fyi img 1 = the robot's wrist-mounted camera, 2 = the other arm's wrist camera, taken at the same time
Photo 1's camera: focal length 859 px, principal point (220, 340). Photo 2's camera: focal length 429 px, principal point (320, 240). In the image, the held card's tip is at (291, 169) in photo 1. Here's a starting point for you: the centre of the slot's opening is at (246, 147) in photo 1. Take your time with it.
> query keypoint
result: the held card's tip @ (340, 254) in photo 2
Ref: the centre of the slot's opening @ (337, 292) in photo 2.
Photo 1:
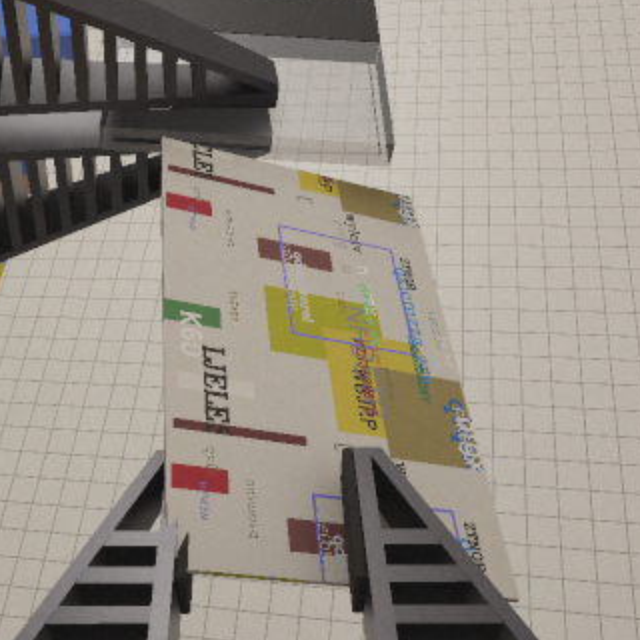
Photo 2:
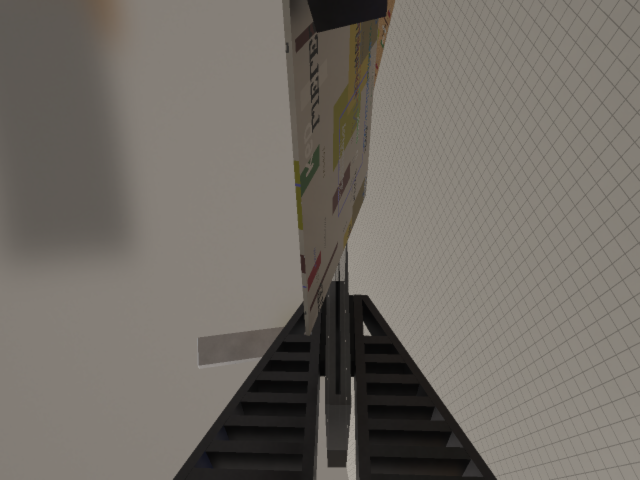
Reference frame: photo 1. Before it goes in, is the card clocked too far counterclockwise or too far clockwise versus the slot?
clockwise
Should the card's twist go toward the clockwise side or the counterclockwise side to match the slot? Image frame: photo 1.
counterclockwise
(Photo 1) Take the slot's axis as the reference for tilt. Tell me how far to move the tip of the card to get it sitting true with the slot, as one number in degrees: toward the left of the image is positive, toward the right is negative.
-5°
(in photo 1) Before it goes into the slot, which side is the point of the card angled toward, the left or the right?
It's angled toward the left.
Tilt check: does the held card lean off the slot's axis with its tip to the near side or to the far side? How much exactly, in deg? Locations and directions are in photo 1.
1° to the near side
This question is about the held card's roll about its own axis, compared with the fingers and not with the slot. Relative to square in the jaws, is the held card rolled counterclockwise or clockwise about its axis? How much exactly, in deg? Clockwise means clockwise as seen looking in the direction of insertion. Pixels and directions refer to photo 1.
22° clockwise
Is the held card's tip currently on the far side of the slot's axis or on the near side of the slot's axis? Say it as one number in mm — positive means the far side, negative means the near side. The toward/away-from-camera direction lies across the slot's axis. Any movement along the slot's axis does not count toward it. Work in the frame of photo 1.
+2
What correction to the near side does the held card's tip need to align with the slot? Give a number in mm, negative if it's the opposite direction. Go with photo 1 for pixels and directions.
+2
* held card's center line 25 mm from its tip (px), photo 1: (305, 261)
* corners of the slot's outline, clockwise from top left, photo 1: (117, 136), (375, 152), (374, 157), (117, 141)
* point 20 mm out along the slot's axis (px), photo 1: (244, 216)
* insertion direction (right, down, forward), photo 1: [0.03, -0.79, 0.62]
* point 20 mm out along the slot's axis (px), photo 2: (338, 244)
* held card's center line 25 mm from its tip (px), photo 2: (342, 179)
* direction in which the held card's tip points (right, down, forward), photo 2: [0.02, 0.72, 0.70]
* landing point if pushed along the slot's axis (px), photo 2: (340, 265)
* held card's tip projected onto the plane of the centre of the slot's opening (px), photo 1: (291, 152)
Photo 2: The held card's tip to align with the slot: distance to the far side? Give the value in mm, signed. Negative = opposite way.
-9
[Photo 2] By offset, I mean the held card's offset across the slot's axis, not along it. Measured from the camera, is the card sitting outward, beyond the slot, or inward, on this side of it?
Outward
